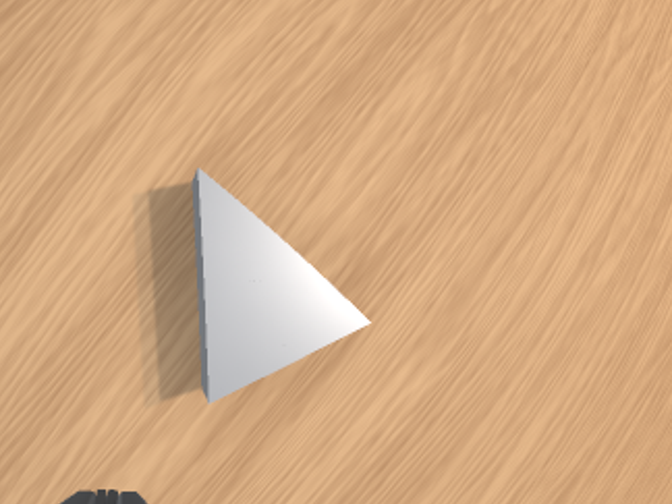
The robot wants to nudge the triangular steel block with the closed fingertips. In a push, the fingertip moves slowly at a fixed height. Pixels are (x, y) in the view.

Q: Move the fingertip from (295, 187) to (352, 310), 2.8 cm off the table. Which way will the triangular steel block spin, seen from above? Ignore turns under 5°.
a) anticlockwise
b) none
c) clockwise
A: c
